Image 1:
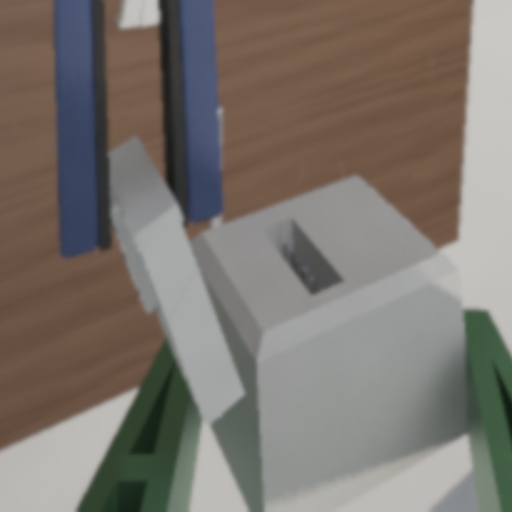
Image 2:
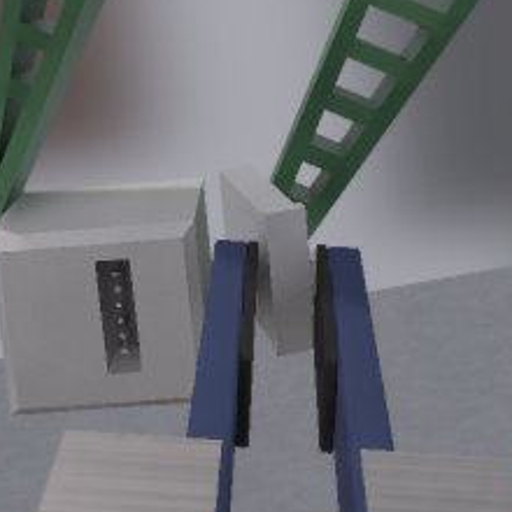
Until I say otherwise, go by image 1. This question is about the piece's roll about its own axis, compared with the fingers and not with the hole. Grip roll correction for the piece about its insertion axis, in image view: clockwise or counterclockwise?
clockwise
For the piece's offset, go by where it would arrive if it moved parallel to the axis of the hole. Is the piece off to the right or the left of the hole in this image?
The left
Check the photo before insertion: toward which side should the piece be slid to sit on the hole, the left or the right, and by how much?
The right, 14.1 mm
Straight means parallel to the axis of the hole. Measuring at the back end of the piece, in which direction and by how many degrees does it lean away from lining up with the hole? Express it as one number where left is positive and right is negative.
+16.9°
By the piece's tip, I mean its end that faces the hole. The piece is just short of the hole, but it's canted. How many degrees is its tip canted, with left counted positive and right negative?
-16.9°
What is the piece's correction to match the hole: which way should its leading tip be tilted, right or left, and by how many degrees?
Left, 16.9 degrees
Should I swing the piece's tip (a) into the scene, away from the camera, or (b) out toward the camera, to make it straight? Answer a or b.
b
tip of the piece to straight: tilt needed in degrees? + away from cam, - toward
-6.3°
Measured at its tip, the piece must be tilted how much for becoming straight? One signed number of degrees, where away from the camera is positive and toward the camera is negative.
-6.3°
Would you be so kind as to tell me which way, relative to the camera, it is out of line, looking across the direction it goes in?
Toward the camera
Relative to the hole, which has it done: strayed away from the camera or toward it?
toward
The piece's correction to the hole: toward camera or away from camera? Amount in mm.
Away from camera, 19.4 mm.
